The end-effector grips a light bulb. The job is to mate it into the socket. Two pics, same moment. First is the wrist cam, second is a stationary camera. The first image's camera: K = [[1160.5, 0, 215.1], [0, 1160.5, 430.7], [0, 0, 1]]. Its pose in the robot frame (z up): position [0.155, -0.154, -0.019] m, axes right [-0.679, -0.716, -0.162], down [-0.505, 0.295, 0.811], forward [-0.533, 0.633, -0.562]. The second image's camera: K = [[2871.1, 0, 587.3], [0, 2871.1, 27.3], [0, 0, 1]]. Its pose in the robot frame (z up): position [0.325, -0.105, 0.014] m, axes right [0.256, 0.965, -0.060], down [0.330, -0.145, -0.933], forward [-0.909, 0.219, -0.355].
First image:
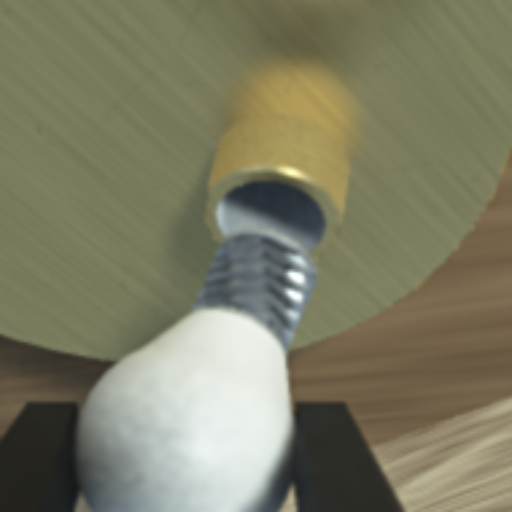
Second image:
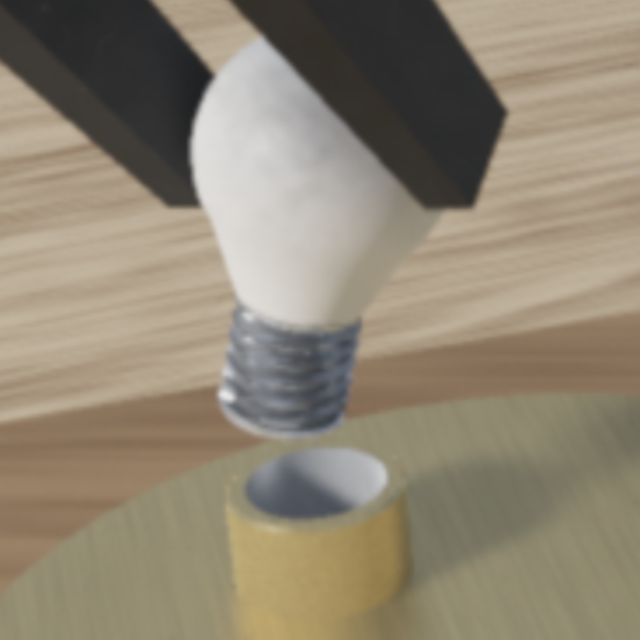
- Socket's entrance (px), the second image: (315, 482)
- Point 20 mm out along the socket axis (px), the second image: (294, 290)
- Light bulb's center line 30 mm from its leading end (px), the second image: (333, 113)
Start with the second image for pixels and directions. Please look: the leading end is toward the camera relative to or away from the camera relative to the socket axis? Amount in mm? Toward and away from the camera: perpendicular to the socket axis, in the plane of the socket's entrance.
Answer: Toward, 1.5 mm
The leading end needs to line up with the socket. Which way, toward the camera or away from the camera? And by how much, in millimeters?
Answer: Away, 1.5 mm
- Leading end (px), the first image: (270, 259)
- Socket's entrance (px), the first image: (271, 221)
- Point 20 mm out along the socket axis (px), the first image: (246, 348)
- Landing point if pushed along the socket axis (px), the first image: (280, 206)
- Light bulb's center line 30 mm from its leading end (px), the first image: (172, 481)
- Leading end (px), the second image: (281, 411)
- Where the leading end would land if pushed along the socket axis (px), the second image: (290, 493)
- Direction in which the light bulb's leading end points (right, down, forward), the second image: [-0.19, 0.92, 0.33]
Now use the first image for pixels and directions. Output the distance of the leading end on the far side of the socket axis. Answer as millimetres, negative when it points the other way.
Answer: -2.7
